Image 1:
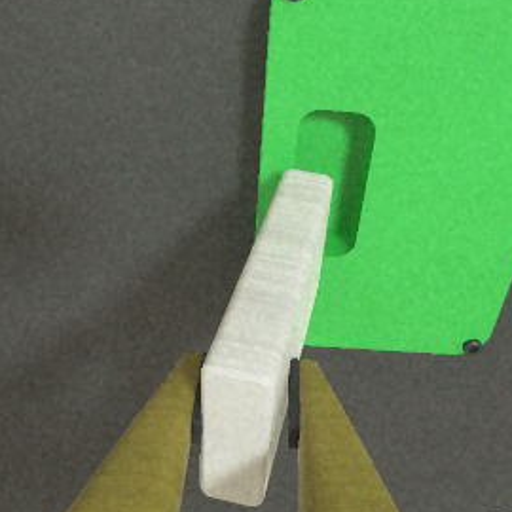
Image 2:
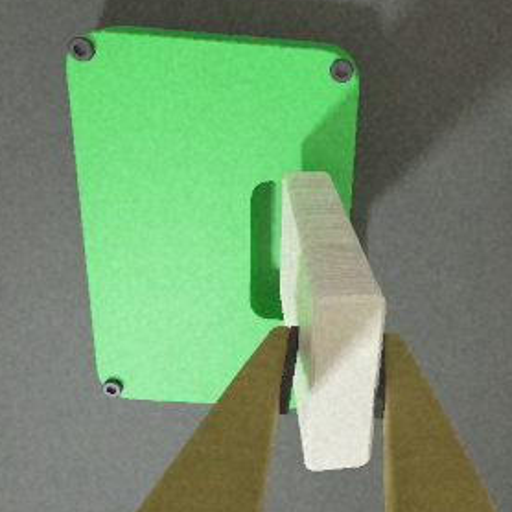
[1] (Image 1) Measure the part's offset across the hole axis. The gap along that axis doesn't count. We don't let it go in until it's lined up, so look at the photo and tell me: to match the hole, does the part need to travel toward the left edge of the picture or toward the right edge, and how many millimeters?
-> Toward the right edge, 8 mm

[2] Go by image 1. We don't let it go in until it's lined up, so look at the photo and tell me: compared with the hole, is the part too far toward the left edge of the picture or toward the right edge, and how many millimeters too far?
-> Toward the left edge, 8 mm

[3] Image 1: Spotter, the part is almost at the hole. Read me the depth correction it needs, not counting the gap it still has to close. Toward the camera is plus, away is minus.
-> +10 mm

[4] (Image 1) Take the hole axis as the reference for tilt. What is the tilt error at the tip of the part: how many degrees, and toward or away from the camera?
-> 2° away from the camera

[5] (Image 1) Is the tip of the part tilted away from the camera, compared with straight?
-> Yes

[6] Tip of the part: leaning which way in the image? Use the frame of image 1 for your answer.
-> Right
